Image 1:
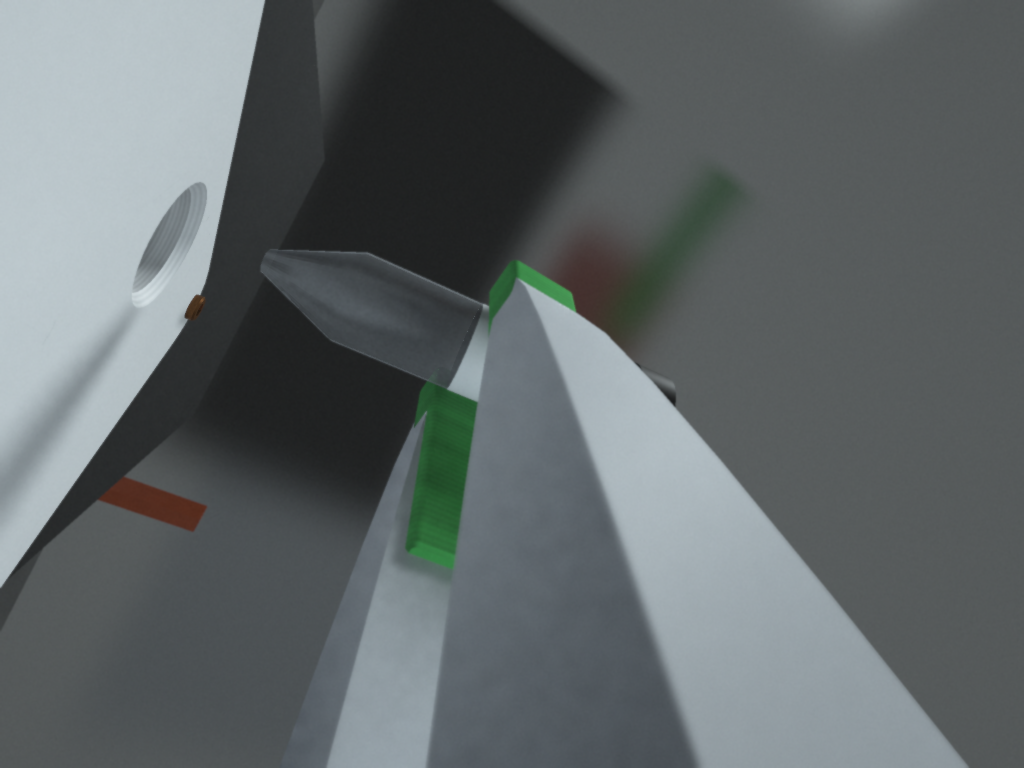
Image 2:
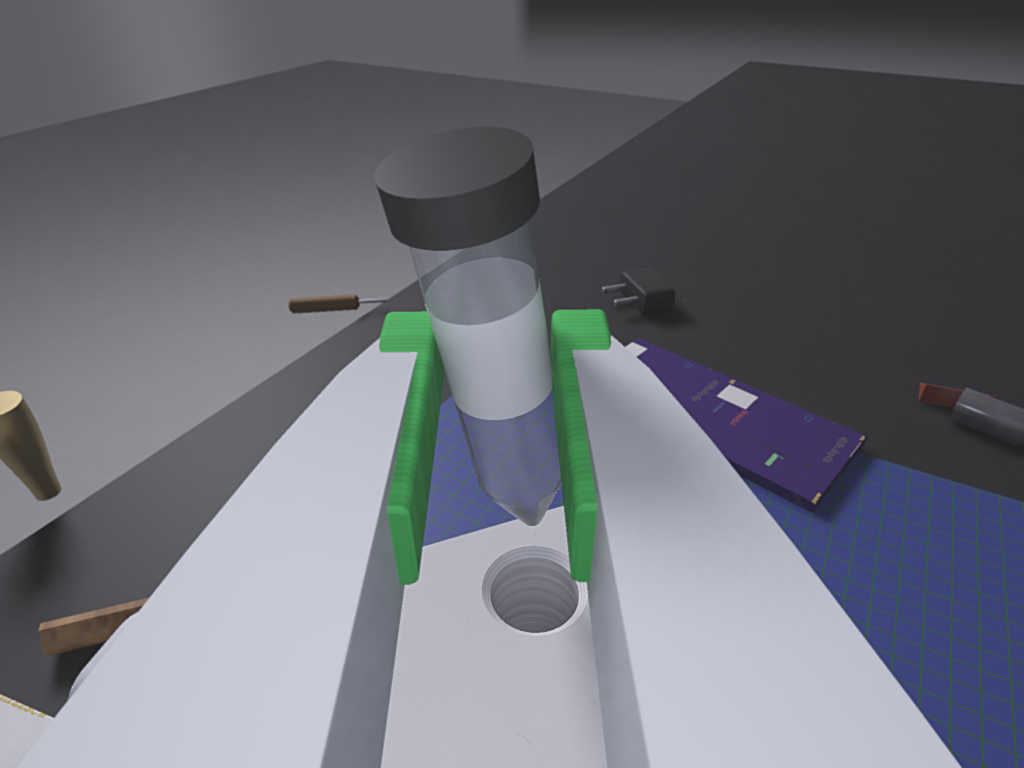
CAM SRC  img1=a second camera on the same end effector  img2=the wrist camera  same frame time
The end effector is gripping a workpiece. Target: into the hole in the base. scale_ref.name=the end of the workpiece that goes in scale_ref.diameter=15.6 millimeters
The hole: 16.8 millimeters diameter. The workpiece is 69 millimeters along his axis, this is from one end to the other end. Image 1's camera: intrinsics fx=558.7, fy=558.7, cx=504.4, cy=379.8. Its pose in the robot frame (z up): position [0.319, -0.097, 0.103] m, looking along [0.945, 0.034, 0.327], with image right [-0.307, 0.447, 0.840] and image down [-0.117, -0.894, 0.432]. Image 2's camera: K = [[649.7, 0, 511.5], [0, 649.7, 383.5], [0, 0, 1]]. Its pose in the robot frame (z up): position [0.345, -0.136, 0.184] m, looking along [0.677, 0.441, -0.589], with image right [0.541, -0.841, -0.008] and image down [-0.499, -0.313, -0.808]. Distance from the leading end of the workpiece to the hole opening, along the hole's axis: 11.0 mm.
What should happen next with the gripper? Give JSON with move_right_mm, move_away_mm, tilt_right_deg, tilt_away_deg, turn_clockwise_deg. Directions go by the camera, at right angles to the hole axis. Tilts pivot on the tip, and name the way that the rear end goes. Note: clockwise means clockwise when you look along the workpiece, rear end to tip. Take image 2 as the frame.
{"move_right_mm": 0.7, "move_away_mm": -7.5, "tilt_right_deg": 8, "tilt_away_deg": 6, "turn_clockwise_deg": 0}
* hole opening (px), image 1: (171, 245)
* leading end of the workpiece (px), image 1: (266, 260)
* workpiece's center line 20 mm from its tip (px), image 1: (385, 312)
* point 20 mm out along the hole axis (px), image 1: (306, 312)
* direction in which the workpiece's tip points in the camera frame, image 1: [-0.91, -0.39, -0.17]
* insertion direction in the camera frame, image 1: [-0.84, -0.43, -0.33]
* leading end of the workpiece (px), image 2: (532, 517)
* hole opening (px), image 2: (534, 588)
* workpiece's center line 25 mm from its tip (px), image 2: (511, 424)
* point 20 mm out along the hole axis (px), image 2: (536, 514)
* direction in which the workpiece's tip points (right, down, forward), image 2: [0.15, 0.73, 0.66]
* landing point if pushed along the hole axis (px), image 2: (531, 555)
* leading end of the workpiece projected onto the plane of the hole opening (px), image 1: (195, 224)
